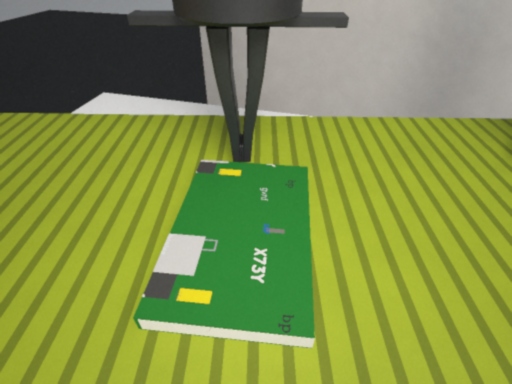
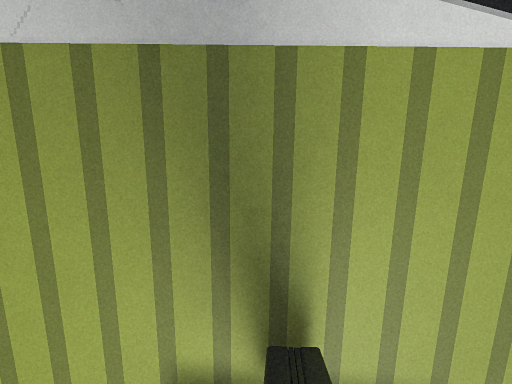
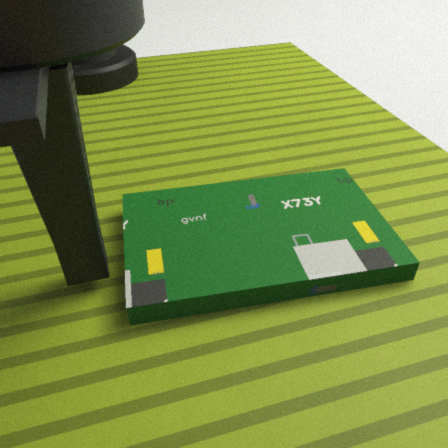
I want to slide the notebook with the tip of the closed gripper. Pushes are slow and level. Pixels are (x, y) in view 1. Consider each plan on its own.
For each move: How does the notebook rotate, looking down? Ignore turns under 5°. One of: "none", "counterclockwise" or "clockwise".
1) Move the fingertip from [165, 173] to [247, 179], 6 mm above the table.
clockwise
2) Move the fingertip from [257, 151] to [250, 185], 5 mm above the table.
none
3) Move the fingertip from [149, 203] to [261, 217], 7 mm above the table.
clockwise
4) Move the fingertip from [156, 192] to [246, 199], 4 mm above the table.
clockwise
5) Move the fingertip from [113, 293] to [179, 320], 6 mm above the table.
counterclockwise
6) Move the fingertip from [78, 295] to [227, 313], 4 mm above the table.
counterclockwise
